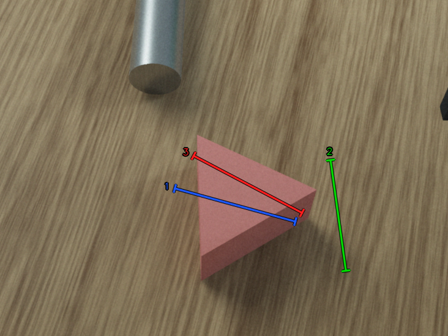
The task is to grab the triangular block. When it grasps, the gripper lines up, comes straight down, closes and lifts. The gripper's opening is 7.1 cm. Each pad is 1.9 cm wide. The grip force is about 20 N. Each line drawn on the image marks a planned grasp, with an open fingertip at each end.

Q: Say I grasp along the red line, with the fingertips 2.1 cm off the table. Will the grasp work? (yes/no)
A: no
